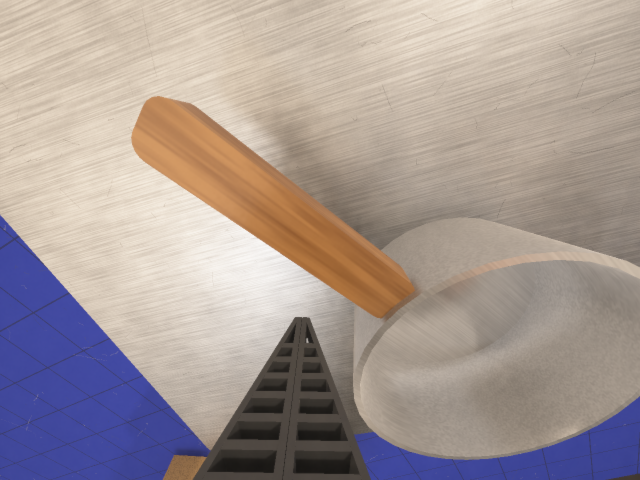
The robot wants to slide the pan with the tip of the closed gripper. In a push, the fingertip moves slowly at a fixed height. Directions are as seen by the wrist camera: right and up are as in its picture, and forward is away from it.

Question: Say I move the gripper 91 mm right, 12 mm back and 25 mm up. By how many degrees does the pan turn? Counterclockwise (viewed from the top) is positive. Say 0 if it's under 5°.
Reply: -30
